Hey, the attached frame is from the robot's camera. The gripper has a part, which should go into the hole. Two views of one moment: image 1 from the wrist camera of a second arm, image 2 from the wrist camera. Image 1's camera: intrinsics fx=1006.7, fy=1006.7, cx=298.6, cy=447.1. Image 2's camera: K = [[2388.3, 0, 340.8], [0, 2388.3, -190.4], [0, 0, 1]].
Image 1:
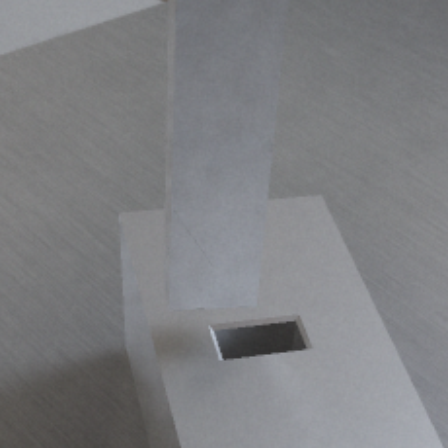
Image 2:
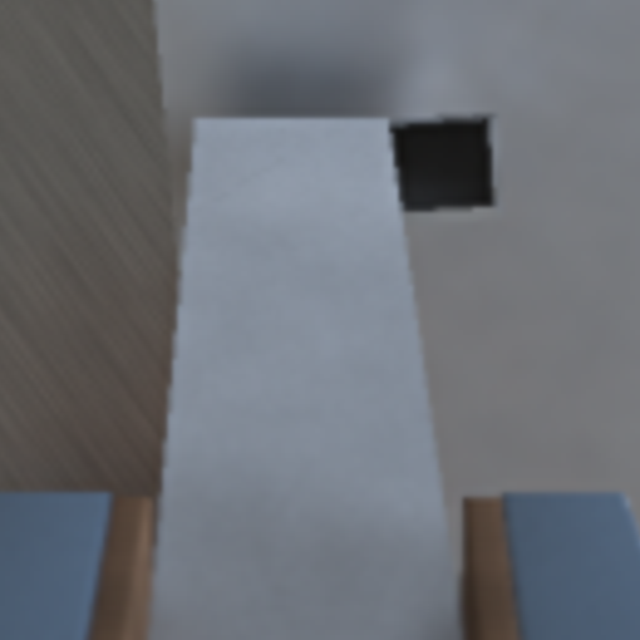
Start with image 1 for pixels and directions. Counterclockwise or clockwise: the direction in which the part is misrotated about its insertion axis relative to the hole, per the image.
clockwise
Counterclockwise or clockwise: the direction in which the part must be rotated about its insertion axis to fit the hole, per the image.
counterclockwise
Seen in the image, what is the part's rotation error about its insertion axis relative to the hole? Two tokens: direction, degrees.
clockwise 3.9
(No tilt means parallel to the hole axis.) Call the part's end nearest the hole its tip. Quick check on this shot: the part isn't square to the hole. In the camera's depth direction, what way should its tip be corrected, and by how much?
Away from the camera, 2.1°
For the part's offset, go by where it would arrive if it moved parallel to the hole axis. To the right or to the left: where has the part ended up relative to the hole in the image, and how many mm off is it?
To the left, 11.8 mm
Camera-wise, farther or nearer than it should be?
Farther
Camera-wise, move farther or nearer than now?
Nearer
